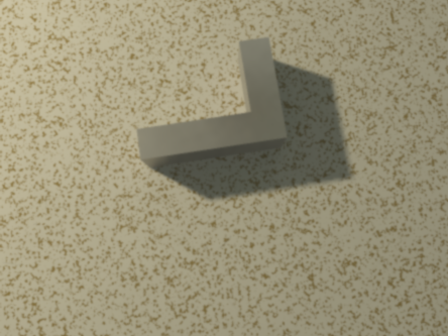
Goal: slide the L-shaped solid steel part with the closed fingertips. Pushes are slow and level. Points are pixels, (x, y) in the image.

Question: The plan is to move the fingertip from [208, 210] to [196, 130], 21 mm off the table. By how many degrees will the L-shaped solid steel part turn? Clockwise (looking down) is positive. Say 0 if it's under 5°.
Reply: 13
